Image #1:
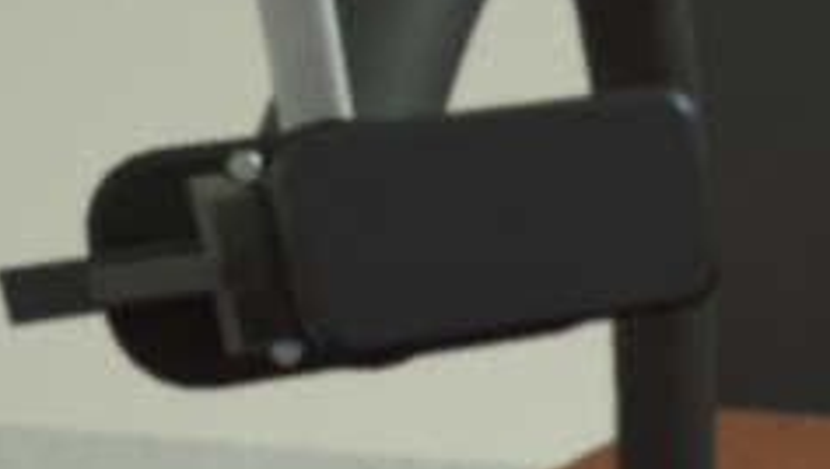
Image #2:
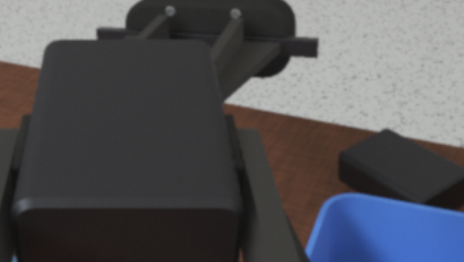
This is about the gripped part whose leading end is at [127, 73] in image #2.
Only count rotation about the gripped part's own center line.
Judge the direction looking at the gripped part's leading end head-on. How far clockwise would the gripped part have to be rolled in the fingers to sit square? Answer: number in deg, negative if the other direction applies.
0
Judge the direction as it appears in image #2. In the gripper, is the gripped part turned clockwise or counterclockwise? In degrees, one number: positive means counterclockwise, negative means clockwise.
0
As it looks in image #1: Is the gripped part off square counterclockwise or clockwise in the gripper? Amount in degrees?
0°
